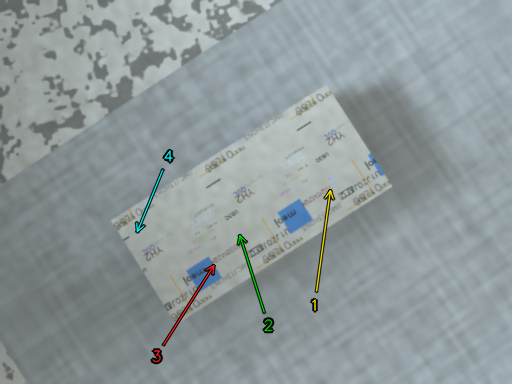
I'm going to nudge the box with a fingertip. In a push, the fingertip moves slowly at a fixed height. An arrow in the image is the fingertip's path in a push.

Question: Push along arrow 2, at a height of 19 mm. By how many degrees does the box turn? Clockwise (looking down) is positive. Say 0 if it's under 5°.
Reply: 16
